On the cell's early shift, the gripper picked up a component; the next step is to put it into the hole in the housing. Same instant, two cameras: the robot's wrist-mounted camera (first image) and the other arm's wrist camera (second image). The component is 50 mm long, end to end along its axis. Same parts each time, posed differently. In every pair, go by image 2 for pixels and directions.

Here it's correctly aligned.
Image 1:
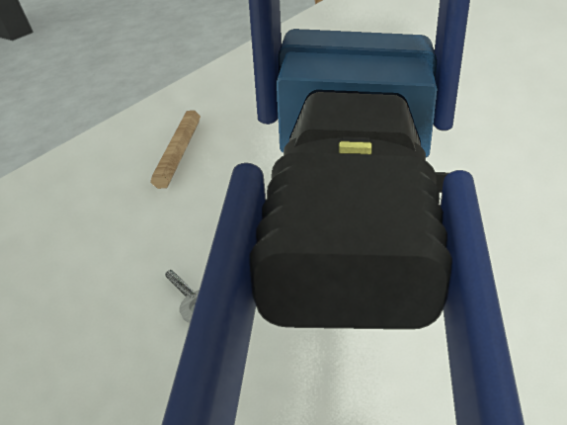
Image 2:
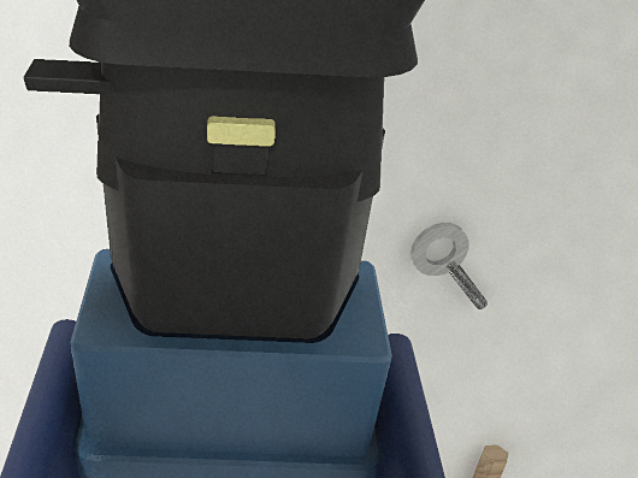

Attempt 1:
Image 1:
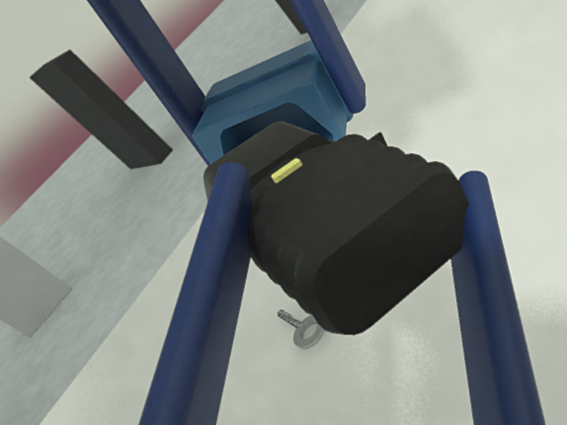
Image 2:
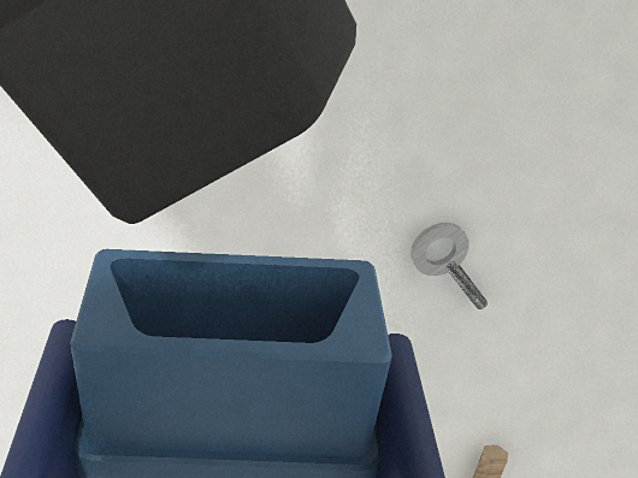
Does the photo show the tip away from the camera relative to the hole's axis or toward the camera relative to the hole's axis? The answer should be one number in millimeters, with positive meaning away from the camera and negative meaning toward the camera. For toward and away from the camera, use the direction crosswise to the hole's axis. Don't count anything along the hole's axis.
-2.8
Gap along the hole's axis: 18.5 mm

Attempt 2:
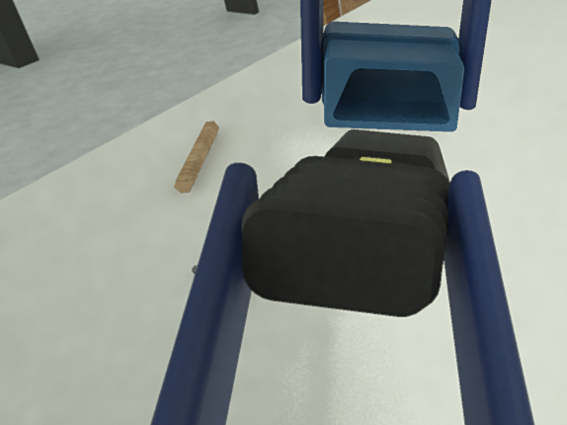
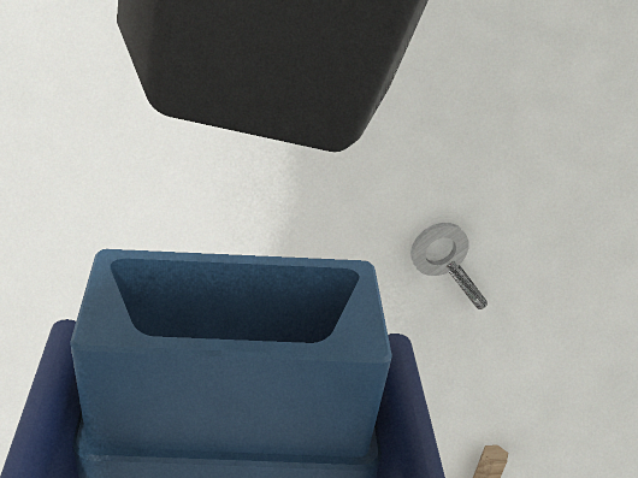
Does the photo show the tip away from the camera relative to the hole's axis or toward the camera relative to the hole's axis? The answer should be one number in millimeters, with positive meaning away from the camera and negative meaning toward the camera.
6.8
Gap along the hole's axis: 18.7 mm

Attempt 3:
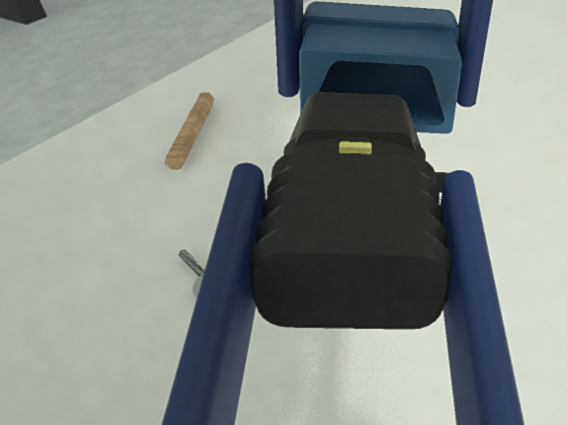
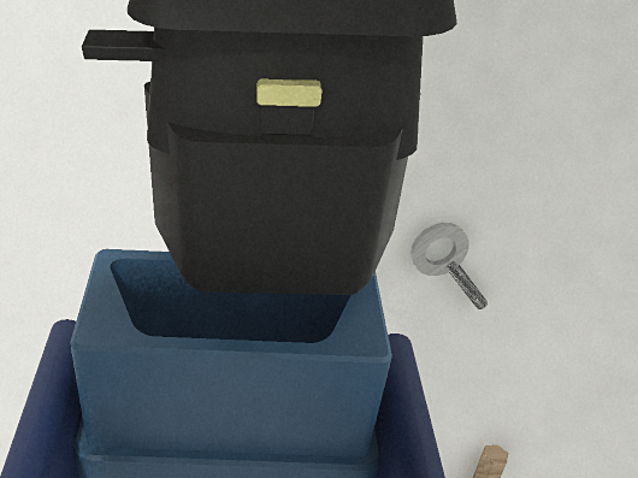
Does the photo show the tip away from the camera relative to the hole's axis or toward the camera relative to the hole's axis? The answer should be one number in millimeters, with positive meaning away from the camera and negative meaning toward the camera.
5.7
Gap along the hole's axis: 1.3 mm

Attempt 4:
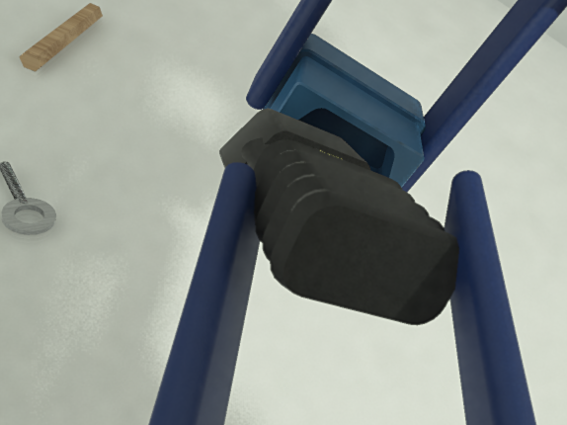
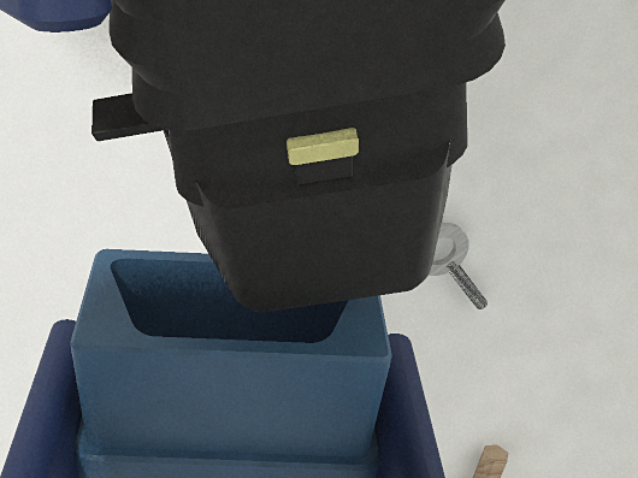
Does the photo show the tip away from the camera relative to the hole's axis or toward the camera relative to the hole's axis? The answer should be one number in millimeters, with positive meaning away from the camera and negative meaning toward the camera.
4.3
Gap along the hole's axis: 3.5 mm

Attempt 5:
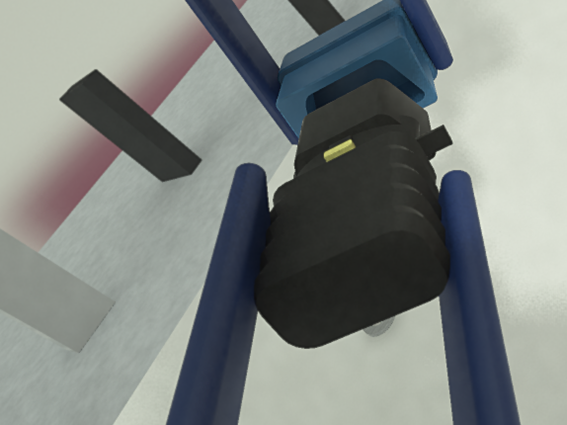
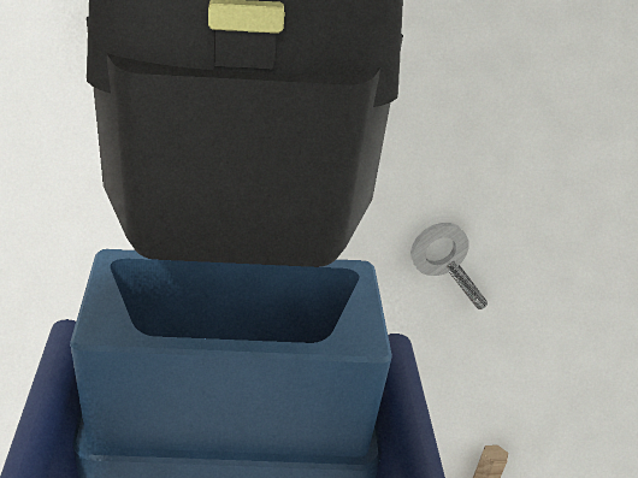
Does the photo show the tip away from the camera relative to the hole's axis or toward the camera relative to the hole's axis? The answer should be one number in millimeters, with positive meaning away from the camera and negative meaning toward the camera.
0.0
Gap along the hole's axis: 8.7 mm
